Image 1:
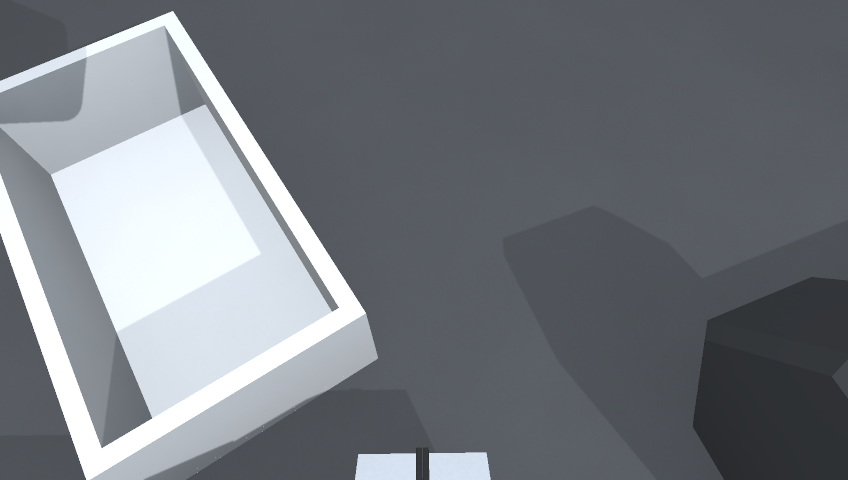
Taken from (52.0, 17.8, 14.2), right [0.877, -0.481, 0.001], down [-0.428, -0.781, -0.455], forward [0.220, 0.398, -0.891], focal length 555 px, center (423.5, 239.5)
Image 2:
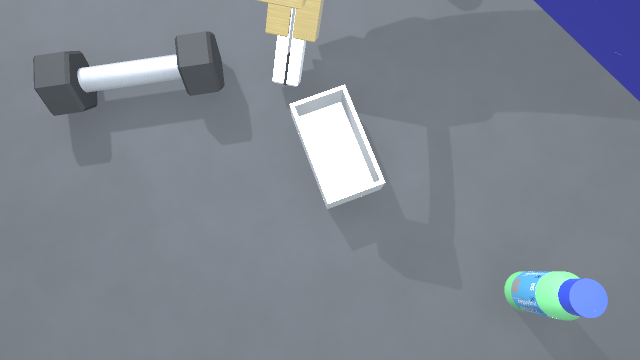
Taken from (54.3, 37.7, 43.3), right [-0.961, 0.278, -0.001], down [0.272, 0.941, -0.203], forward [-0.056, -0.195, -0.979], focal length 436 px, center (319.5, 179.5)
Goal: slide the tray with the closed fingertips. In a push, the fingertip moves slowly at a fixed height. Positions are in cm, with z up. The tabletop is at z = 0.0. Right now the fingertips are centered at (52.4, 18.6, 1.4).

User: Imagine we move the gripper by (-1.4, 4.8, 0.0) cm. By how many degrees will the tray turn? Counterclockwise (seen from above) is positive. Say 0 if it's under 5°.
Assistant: 0

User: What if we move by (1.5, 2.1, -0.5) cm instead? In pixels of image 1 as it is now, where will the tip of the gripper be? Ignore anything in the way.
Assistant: (435, 363)

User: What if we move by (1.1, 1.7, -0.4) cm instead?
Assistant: (429, 384)
